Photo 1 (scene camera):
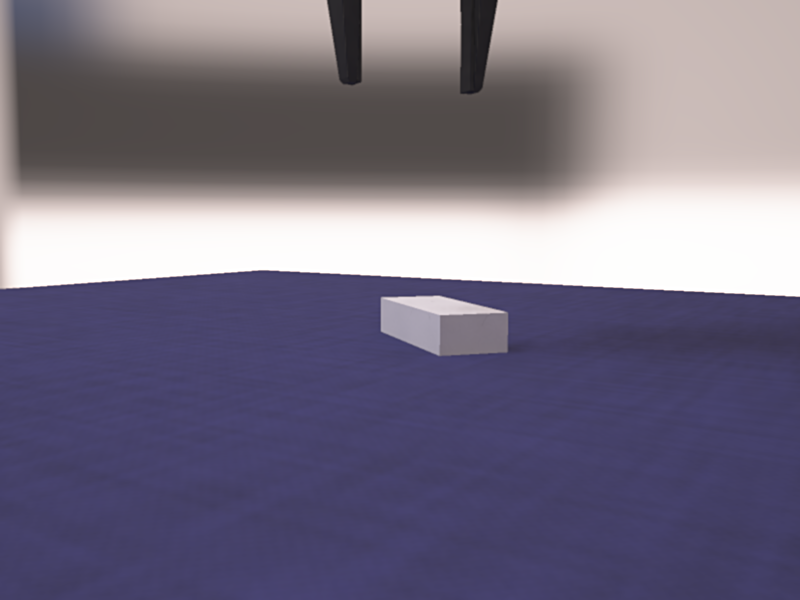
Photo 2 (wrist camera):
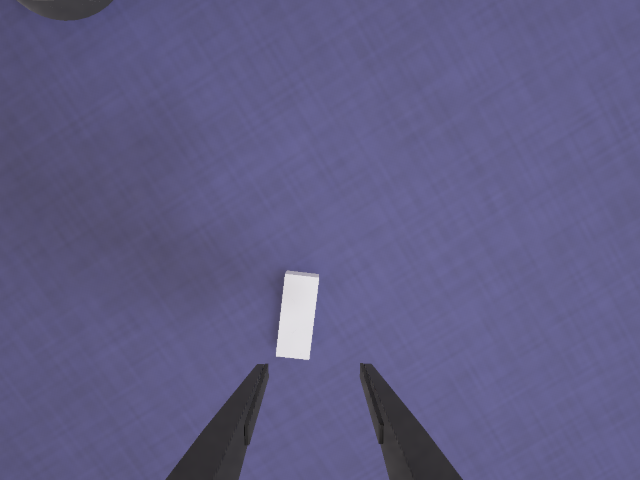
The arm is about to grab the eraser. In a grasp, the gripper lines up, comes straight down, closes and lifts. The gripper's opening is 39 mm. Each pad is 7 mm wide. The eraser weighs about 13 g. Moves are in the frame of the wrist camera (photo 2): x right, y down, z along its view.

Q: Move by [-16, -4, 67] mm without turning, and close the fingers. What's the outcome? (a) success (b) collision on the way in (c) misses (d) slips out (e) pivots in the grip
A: c

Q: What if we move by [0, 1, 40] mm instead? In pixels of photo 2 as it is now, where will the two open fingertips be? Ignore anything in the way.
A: [281, 339] and [349, 339]

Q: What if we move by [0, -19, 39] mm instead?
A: [281, 304] and [350, 304]

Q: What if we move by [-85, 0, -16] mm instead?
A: [32, 390] and [138, 390]

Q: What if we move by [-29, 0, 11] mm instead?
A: [212, 360] and [295, 359]
